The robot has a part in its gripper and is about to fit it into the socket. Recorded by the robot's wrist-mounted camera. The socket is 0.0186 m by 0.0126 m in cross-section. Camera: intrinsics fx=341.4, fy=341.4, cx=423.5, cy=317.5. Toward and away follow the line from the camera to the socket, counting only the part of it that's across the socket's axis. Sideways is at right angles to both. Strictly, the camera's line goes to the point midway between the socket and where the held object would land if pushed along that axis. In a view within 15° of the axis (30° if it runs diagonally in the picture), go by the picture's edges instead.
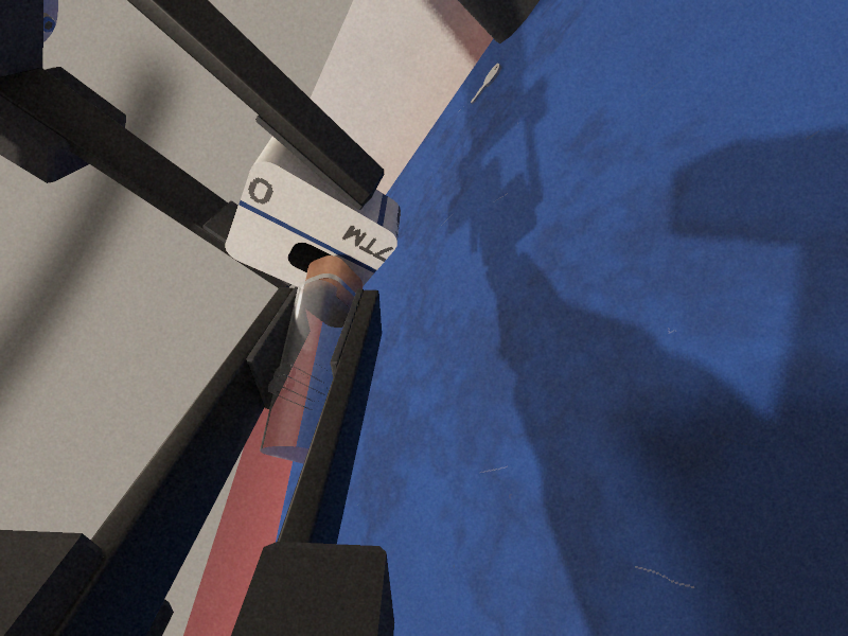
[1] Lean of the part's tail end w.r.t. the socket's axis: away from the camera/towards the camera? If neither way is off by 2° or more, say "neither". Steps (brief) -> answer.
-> Leading end at (337, 274)
50 mm back along its center line: (313, 425)
If it were straight, that would be at (298, 420)
The difference has a component of 4.3 px away from the camera
At about 1.48 px/mm, that's 4.3 / 1.48 = 2.9 mm
Its tail end leans asin(2.9 / 50) = 3° that way, so its leading end points towards the camera
Final answer: Away
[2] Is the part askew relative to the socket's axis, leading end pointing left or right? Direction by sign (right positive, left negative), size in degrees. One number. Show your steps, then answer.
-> Leading end at (337, 274)
50 mm back along its center line: (313, 425)
If it were straight, that would be at (298, 420)
The difference has a component of 16.3 px right
At about 4.17 px/mm, that's 16.3 / 4.17 = 3.9 mm
Its tail end leans asin(3.9 / 50) = 4° that way, so its leading end points left
Final answer: -4
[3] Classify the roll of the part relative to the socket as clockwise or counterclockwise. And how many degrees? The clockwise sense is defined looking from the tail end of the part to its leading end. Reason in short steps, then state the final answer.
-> Across its leading end, its midline runs from (322, 279) to (351, 269)
Matched to the socket, that would run from (329, 283) to (344, 264)
So it's rolled about 29° clockwise
Final answer: Clockwise, 29°
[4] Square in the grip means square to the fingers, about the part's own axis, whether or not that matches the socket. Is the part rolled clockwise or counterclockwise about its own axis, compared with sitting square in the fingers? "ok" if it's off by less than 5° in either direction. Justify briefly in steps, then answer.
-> Across its leading end, its midline runs from (322, 279) to (351, 269)
Square in the fingers, that would run from (319, 275) to (354, 274)
So it's rolled about 25° counterclockwise
Final answer: Counterclockwise
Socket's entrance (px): (318, 263)
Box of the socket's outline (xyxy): [287, 242, 347, 282]
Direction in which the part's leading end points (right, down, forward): [-0.02, -0.83, 0.55]
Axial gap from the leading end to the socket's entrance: 2.2 mm
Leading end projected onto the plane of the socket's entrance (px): (338, 270)
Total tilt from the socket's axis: 6°
